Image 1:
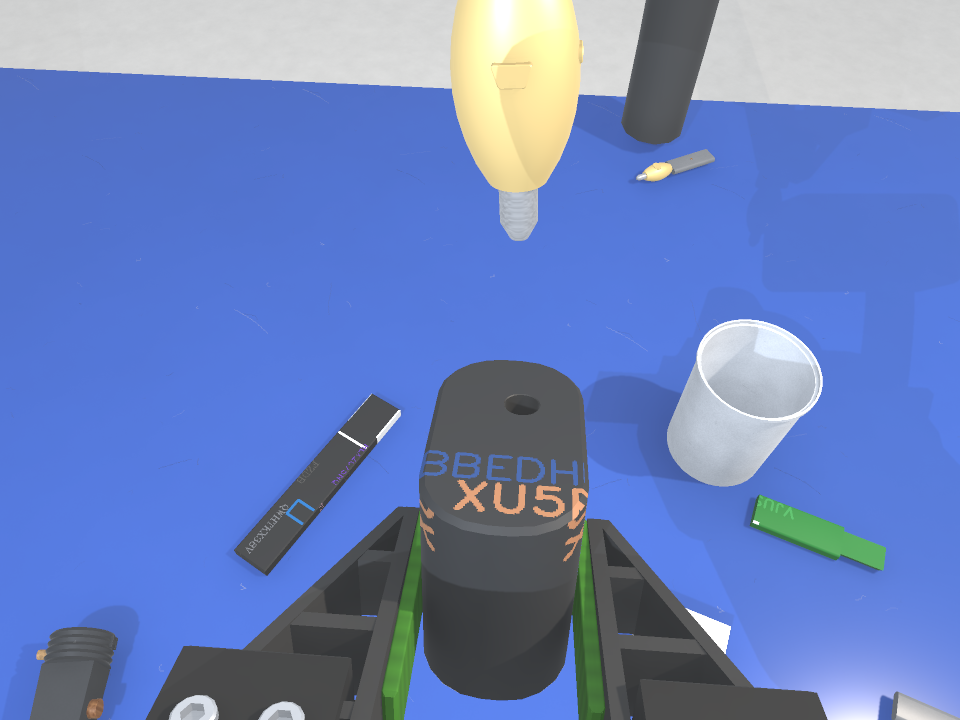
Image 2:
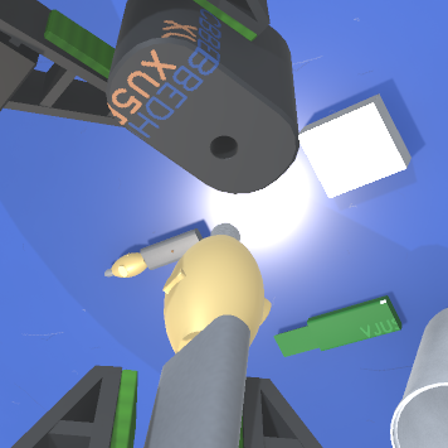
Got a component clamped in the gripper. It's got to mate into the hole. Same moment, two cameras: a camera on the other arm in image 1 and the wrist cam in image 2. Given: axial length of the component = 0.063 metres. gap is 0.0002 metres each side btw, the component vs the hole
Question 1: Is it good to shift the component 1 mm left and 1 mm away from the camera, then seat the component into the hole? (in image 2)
Not yet. Swing the component's back end 4 degrees right and 9 degrees away from the camera, pivoting on its tip. Then make that move, and guide it straight in.
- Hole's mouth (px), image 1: (522, 404)
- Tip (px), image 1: (519, 236)
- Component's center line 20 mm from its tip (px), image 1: (514, 46)
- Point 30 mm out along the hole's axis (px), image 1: (537, 171)
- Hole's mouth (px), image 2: (224, 147)
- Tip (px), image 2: (226, 229)
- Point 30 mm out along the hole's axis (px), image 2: (221, 270)
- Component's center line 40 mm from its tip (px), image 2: (192, 425)
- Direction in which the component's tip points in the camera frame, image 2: [0.16, -0.43, 0.89]
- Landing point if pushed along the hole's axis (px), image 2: (228, 140)
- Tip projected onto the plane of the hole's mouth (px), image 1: (509, 405)
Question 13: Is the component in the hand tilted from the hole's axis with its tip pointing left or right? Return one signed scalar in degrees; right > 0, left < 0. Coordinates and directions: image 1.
4
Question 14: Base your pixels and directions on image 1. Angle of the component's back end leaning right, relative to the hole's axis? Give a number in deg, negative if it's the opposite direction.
-4
